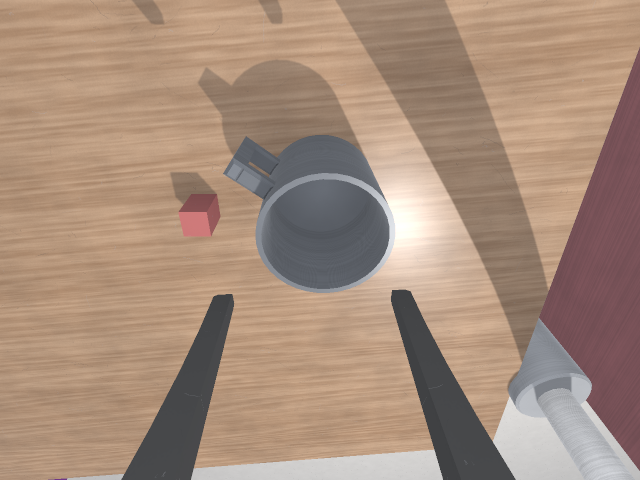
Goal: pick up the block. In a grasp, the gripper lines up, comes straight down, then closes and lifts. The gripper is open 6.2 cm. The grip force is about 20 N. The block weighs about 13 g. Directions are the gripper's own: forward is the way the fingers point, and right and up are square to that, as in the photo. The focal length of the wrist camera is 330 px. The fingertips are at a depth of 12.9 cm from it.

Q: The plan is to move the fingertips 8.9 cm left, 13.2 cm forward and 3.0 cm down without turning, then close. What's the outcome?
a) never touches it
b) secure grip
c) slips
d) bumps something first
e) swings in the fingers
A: b
